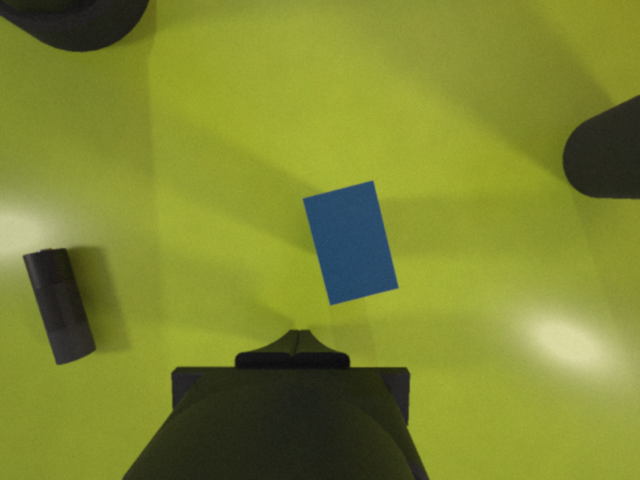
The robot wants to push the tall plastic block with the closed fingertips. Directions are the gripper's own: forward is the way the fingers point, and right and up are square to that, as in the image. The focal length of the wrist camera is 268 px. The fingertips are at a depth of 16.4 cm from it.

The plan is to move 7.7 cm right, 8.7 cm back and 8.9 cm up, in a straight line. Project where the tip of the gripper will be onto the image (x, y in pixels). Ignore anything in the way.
(570, 170)

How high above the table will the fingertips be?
9.4 cm

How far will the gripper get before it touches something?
About 5.5 cm

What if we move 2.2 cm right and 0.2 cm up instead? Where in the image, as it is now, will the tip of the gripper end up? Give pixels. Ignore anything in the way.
(335, 339)
